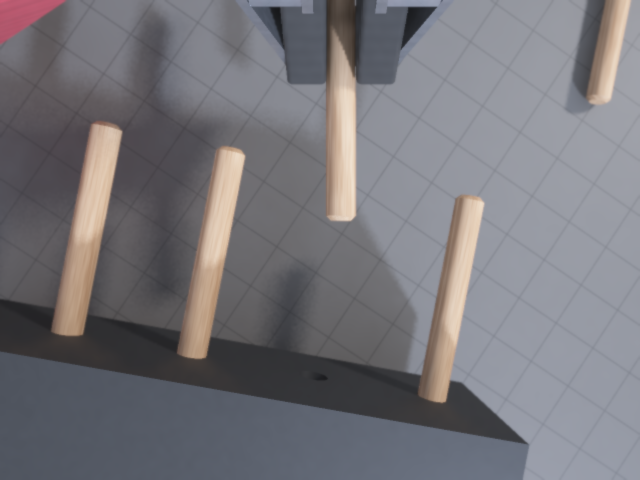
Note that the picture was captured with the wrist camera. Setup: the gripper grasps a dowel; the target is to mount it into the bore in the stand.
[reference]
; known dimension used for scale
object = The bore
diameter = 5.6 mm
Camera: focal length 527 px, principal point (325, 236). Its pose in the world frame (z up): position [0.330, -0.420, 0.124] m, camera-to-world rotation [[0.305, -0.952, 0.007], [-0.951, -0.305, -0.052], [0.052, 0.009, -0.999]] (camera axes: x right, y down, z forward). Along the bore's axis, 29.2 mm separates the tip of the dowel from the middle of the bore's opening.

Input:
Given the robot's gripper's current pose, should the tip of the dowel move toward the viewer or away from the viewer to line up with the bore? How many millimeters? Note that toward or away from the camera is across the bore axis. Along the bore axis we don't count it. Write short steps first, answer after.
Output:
Tip at (340, 220), bore at (313, 375)
Gap along the axis ≈ 29.2 mm
Pushed straight in, it lands at (309, 379)
Its miss has a component of 4.6 px toward the viewer
Scale that way ≈ 1.46 px/mm
Offset = 4.6 / 1.46 = 3.2 mm
Answer: Away, 3.2 mm
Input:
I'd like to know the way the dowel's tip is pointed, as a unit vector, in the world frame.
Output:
[-0.95, -0.31, -0.02]
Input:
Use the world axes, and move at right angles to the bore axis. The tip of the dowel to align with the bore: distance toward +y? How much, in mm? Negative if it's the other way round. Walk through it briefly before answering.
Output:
Move to the right ≈ 0.4 mm, along [0.12, -0.99, 0.08]
Move away from the viewer ≈ 3.2 mm, along [0.01, -0.08, -1.00]
y: 0.4 × -0.99 + 3.2 × -0.08 = -0.7 mm
Answer: -0.7
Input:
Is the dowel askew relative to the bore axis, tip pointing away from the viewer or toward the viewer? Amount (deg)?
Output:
Away, 2 degrees
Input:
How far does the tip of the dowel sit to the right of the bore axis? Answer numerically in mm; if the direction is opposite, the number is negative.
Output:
-0.4
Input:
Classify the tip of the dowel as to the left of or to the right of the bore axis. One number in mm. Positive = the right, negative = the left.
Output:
-0.4
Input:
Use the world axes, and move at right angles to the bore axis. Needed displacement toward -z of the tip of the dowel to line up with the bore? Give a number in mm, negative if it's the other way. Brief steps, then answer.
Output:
Move to the right ≈ 0.4 mm, along [0.12, -0.99, 0.08]
Move away from the viewer ≈ 3.2 mm, along [0.01, -0.08, -1.00]
z: 0.4 × 0.08 + 3.2 × -1.0 = -3.2 mm
Answer: 3.2
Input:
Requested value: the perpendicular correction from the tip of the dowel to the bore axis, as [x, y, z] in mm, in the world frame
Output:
[0.1, -0.7, -3.1]
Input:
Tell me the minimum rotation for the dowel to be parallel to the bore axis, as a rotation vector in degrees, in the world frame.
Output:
[0, 1, -11]
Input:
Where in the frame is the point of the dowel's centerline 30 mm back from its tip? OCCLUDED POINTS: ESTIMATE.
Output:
(340, 52)
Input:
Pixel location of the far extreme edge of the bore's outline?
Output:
(313, 371)
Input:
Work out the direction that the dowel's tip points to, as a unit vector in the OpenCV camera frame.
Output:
[0.00, 1.00, 0.02]
